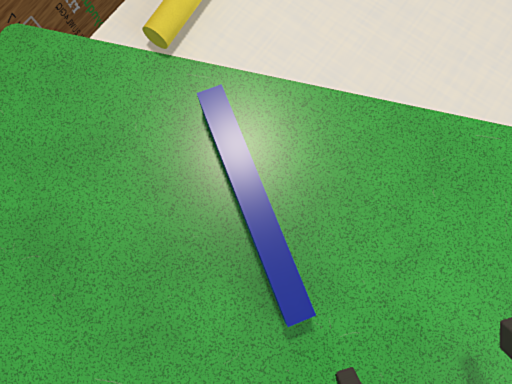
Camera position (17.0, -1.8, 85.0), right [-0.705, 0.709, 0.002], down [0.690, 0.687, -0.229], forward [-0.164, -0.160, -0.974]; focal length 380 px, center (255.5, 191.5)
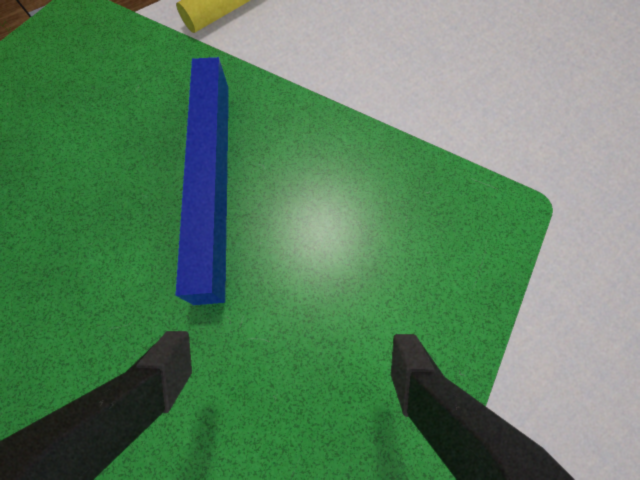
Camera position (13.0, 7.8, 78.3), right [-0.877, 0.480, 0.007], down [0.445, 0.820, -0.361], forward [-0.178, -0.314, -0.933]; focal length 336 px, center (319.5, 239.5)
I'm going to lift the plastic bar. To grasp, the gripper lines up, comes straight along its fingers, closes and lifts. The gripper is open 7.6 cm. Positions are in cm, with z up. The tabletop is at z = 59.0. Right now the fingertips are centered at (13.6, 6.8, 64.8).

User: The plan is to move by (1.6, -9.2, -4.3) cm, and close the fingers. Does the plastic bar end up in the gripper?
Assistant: Yes
